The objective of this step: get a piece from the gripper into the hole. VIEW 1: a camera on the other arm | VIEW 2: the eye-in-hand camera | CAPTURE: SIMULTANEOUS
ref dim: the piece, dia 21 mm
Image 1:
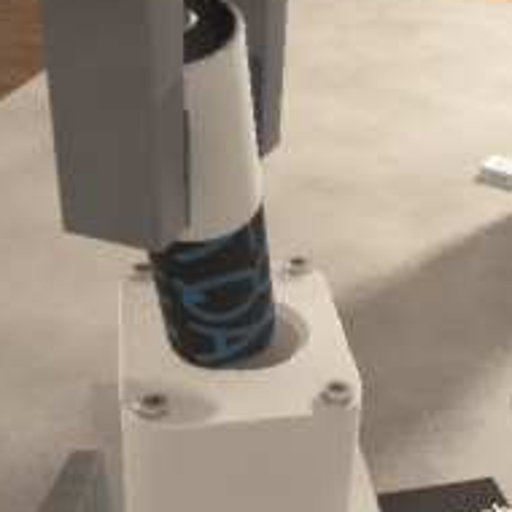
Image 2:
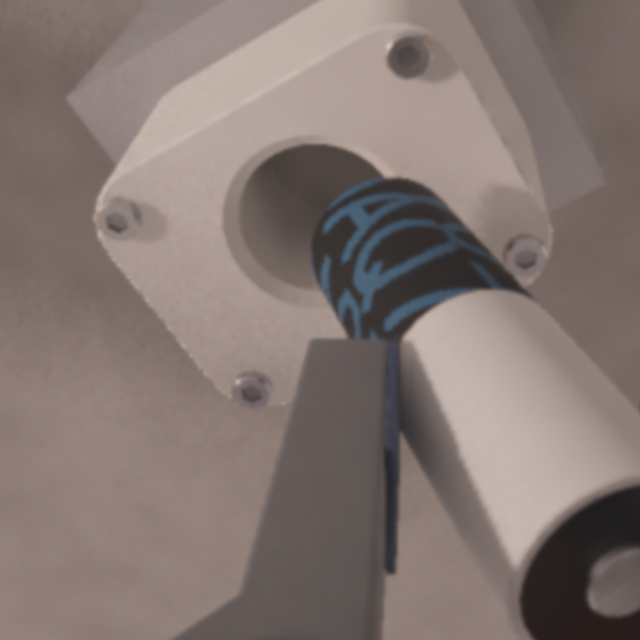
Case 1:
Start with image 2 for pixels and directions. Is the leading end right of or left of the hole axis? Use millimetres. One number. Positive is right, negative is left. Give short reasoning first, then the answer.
Leading end at (383, 247), hole at (318, 226)
Gap along the axis ≈ 6.7 mm
Pushed straight in, it lands at (384, 226)
Its miss has a component of 66.1 px right
Scale that way ≈ 6.92 px/mm
Offset = 66.1 / 6.92 = 9.6 mm
So: 9.6

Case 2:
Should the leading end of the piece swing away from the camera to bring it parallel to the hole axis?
no

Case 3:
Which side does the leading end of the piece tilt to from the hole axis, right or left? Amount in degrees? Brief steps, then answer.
Leading end at (383, 247)
50 mm back along its center line: (527, 445)
If it were straight, that would be at (366, 470)
The difference has a component of 156.8 px right
At about 9.91 px/mm, that's 156.8 / 9.91 = 15.8 mm
Its back end leans asin(15.8 / 50) = 18° that way, so its leading end points left
So: left, 18 deg
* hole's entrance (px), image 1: (241, 331)
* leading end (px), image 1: (221, 327)
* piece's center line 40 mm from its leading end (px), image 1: (196, 176)
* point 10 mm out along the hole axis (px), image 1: (242, 289)
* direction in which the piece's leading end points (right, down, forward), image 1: [-0.01, 0.68, 0.73]
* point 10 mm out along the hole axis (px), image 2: (312, 257)
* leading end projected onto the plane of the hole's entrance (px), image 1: (221, 355)

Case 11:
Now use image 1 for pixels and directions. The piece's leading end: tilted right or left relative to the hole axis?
right

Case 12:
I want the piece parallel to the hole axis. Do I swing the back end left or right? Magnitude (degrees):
right, 6 deg

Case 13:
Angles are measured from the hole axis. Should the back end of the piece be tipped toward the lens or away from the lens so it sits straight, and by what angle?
Away from the lens, 18°
